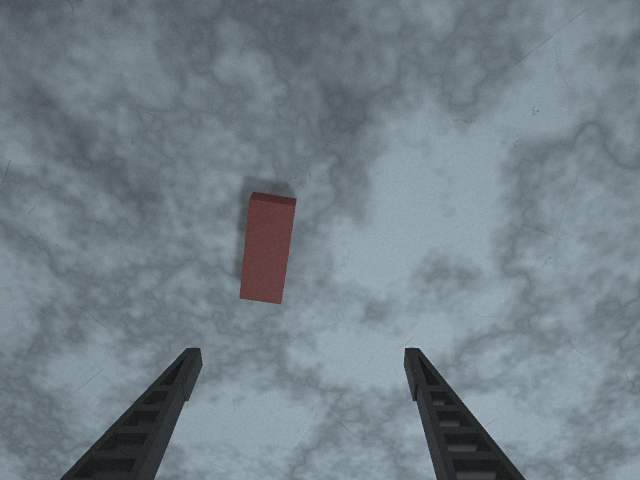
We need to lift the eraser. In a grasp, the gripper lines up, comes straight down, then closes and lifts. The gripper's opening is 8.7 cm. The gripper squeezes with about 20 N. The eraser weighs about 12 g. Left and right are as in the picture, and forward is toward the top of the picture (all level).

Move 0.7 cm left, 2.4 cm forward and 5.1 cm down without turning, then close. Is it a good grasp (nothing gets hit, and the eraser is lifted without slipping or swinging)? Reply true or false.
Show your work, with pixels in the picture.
Open fingertips: [210, 255] and [377, 255]
Their height above the table: 0.9 cm
Way in: clear.
The fingers overlap it by 0.3 cm from their tips.
Width at the pads: 2.2 cm
Once gripped, the pads press on it head-on.
Weight: about 12 g
Center of mass: [267, 249], 0.2 cm horizontally from the middle of where it's gripped
The pads can hold that.
Answer: true

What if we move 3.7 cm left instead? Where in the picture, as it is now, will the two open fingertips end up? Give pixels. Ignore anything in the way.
[117, 355] and [318, 355]

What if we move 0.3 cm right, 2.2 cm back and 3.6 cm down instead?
[230, 346] and [395, 346]

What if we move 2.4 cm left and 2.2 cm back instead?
[154, 396] and [346, 396]

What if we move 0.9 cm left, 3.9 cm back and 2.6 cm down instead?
[206, 385] and [372, 385]

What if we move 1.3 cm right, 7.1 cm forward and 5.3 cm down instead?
[242, 166] and [424, 165]

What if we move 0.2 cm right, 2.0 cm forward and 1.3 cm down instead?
[209, 299] and [407, 299]

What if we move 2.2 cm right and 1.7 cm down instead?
[258, 333] and [445, 333]
